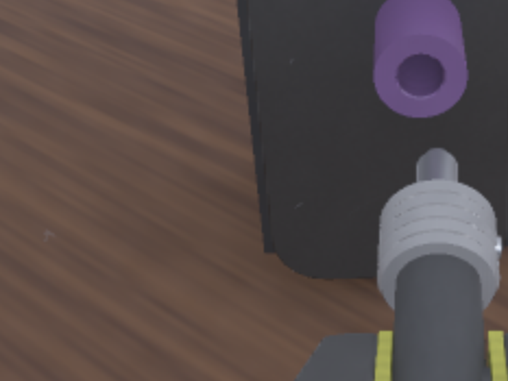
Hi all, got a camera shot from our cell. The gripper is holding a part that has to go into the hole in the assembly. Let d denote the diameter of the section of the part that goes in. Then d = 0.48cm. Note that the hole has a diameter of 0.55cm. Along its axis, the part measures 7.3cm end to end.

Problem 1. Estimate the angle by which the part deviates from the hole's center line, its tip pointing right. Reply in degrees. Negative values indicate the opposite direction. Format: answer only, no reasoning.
2
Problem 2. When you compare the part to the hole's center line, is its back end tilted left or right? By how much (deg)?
left, 2 degrees
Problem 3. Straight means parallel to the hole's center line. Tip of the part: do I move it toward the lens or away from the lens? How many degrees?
Away from the lens, 5°
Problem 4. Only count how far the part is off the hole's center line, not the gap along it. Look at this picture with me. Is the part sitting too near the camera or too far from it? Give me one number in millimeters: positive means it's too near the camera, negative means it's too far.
-9 mm
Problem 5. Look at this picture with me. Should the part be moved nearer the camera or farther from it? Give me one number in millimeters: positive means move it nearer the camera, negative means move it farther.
+9 mm
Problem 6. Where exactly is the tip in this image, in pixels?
[437, 157]
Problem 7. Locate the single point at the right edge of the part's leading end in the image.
[448, 156]
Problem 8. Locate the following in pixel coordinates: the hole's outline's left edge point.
[397, 78]
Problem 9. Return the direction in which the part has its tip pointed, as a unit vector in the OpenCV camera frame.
[0.03, -0.59, 0.81]
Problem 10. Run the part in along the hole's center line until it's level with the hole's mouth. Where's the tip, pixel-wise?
[436, 146]
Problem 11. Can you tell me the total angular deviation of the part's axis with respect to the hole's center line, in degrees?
6 degrees
